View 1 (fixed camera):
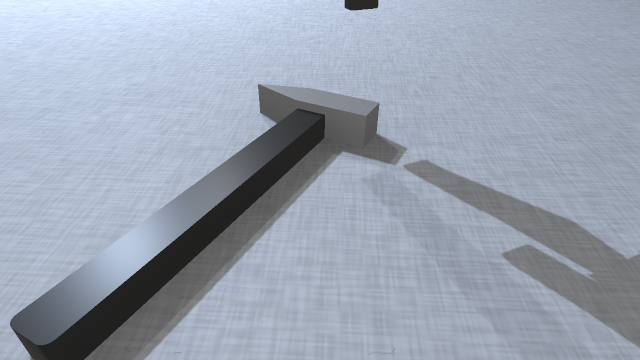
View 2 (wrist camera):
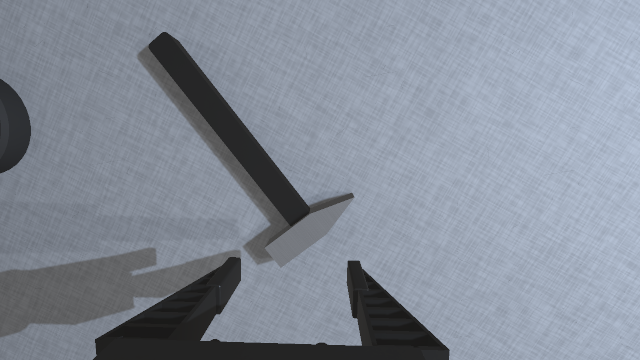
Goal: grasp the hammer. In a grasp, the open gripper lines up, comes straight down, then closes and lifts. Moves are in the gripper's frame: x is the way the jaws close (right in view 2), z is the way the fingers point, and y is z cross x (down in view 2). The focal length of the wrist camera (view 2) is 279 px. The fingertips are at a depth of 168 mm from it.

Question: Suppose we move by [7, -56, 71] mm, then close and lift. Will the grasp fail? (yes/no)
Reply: yes

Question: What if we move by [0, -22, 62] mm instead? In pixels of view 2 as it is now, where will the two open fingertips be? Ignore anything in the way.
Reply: [263, 209] and [341, 211]

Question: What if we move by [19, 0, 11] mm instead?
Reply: [275, 262] and [374, 264]

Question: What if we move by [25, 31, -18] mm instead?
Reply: [277, 339] and [392, 342]

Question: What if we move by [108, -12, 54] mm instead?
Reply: [398, 228] and [479, 230]

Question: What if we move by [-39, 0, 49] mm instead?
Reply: [210, 239] and [291, 241]

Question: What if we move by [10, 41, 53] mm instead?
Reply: [273, 288] and [352, 290]

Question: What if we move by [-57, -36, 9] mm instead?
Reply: [153, 204] and [255, 207]

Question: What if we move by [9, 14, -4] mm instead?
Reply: [255, 295] and [362, 298]
